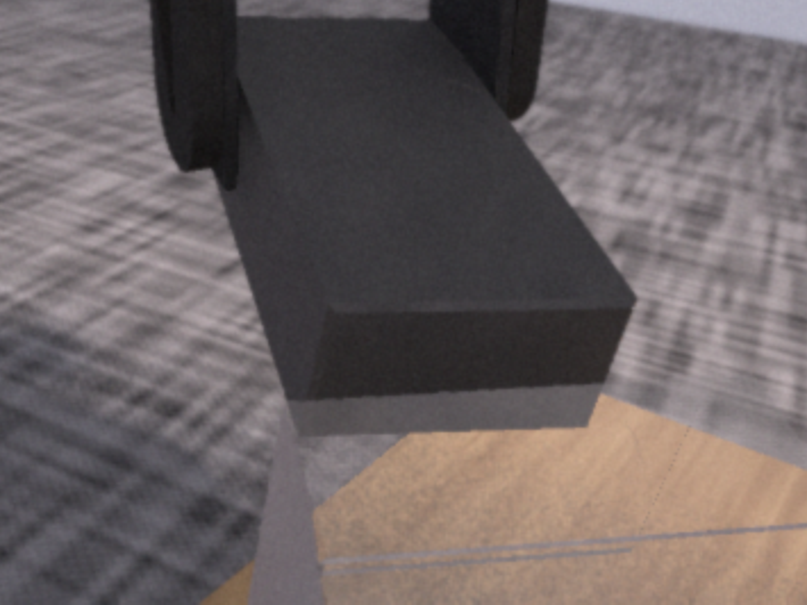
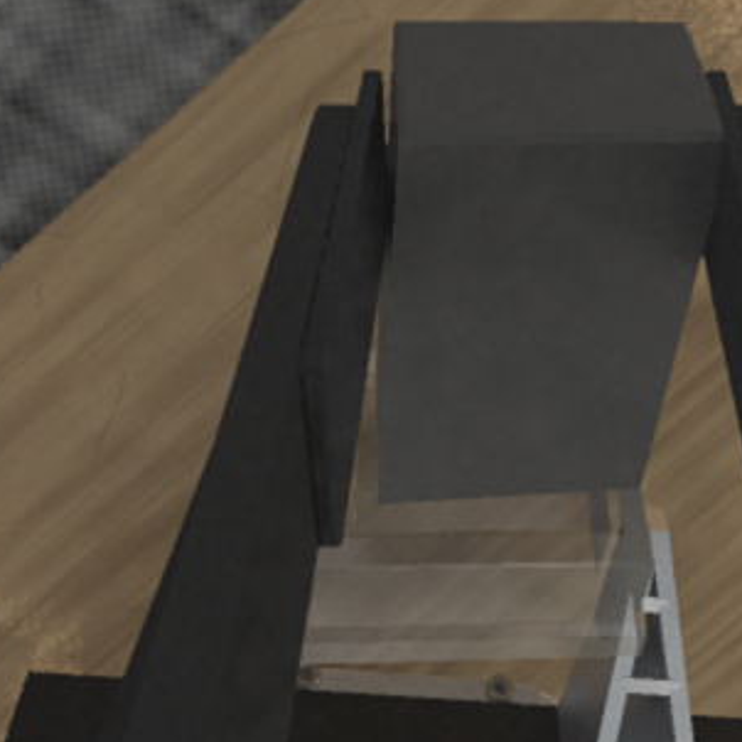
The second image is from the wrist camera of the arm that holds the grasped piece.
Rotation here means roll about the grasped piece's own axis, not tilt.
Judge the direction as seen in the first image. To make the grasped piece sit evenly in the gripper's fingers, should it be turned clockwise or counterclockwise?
counterclockwise

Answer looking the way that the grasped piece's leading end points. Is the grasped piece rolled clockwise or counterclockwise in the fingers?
counterclockwise

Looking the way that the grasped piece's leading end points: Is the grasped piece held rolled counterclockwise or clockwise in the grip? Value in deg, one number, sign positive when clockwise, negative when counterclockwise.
-7
